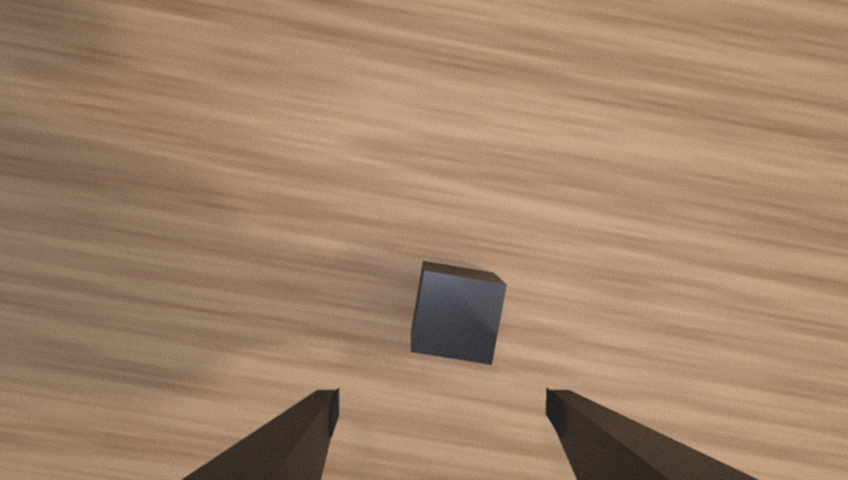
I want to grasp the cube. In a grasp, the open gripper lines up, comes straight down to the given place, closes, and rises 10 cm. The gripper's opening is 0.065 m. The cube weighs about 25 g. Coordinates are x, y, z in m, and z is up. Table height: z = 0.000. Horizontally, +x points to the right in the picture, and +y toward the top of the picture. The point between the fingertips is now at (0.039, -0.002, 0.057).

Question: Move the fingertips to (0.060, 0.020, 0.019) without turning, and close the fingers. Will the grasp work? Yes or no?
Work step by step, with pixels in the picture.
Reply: Open fingertips: (406, 308) and (575, 308)
Their height above the table: 0.019 m
Way in: clear.
The fingers overlap it by 0.011 m from their tips.
Width at the pads: 0.030 m
Once gripped, the pads press on it head-on.
Weight: about 25 g
Center of mass: (455, 309), 0.001 m horizontally from the middle of where it's gripped
The pads can hold that.
Answer: Yes

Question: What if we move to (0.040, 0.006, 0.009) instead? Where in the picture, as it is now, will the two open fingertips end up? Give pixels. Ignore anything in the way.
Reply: (357, 336) and (518, 336)

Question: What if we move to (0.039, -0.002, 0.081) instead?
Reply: (327, 435) and (567, 435)

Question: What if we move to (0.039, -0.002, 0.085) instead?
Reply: (326, 443) and (573, 442)

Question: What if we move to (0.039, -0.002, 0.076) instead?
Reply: (329, 430) and (562, 429)

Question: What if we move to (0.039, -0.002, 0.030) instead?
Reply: (349, 372) and (527, 372)

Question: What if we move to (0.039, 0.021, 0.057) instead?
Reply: (336, 330) and (545, 330)

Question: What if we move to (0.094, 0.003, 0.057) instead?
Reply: (512, 386) and (715, 385)
